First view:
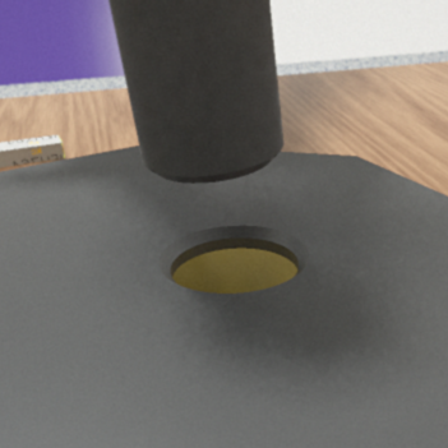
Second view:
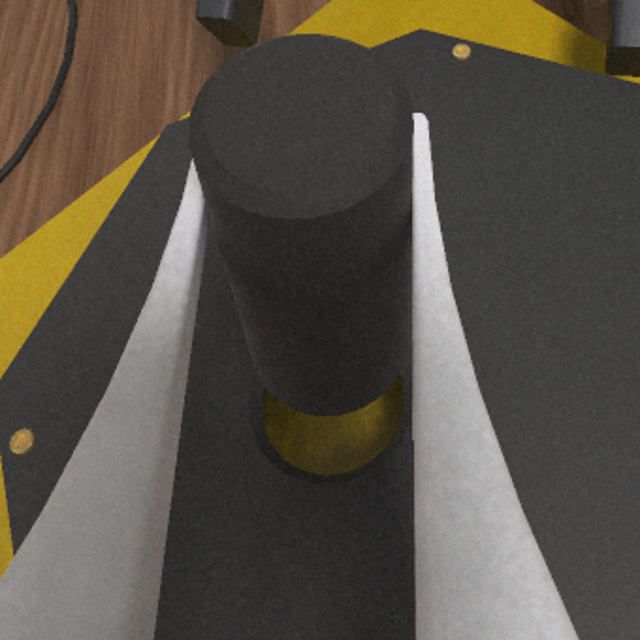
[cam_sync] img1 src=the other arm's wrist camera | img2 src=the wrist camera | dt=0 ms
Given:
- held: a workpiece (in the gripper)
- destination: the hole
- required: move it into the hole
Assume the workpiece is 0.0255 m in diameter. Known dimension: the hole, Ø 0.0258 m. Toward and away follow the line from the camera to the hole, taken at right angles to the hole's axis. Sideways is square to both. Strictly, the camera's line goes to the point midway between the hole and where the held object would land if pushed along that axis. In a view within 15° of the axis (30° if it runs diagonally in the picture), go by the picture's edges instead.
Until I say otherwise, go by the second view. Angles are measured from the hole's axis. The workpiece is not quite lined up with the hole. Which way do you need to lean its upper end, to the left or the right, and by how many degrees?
To the left, 4°
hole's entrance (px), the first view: (234, 256)
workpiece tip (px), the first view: (214, 160)
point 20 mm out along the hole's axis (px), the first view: (228, 159)
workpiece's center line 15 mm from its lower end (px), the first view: (202, 76)
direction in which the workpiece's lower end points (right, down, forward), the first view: [0.10, 0.85, 0.53]
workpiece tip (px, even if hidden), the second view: (330, 339)
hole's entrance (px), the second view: (331, 394)
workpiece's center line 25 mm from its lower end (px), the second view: (321, 268)
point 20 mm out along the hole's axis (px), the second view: (315, 349)
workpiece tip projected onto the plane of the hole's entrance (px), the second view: (345, 385)
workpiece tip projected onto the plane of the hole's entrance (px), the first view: (222, 260)
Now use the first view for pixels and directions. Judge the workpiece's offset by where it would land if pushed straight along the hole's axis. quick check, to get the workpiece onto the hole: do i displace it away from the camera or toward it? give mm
away from the camera, 1.5 mm
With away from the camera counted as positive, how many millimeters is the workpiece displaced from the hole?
-1.5 mm
